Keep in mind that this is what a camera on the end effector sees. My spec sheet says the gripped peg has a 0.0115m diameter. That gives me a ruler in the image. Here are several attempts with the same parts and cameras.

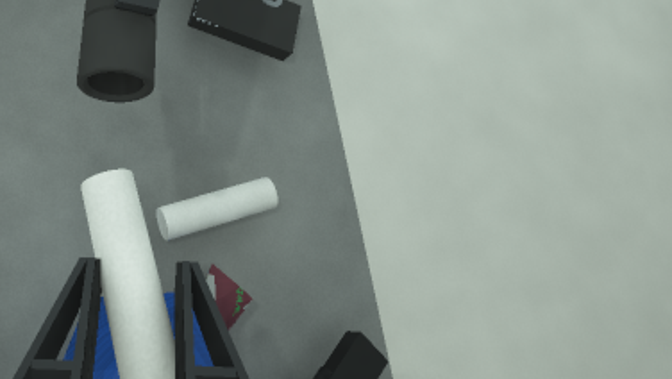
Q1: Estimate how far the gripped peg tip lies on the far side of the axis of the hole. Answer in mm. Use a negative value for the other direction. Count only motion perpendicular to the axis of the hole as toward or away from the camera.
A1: 0.5

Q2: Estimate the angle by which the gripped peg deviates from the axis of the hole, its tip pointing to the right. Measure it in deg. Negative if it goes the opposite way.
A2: -17

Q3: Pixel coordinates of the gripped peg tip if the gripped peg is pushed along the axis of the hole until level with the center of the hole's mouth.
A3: (113, 87)

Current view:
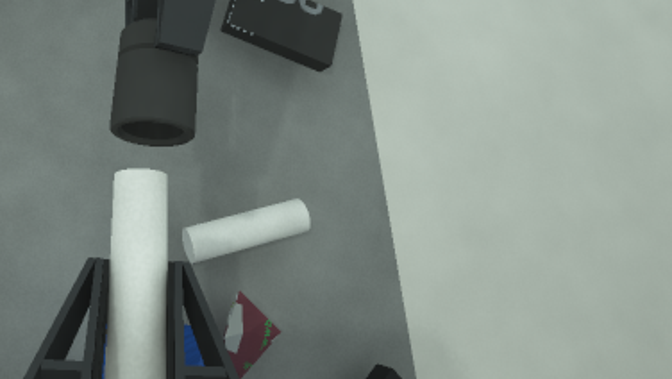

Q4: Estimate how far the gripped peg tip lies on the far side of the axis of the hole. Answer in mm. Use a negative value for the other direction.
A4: 5.4

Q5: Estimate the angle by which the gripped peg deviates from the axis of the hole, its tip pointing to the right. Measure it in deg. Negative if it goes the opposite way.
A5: -4

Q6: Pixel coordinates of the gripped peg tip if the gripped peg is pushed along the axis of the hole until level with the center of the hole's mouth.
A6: (143, 140)

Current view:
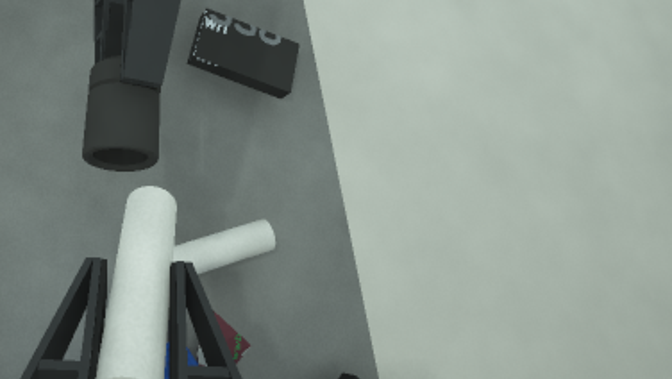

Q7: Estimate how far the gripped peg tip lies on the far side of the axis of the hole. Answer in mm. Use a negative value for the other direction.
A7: -1.7

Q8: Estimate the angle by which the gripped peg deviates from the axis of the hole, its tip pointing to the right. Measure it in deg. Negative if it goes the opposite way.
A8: 5

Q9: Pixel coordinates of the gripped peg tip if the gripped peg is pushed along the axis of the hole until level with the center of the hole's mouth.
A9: (153, 158)

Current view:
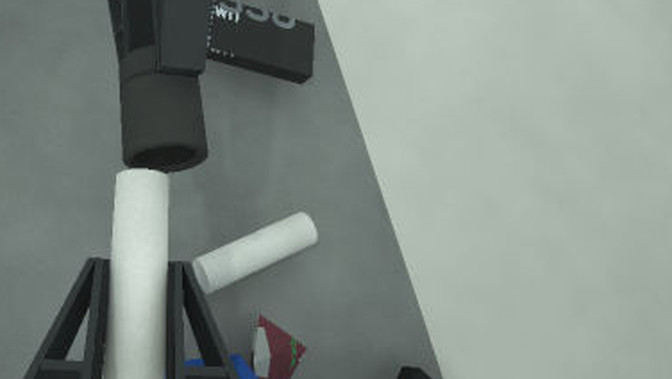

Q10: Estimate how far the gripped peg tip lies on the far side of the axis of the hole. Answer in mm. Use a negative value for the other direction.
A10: 4.0

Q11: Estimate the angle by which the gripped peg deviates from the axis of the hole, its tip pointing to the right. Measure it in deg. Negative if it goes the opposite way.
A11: 6

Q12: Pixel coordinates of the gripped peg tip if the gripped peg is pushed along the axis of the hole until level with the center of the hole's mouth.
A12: (141, 167)
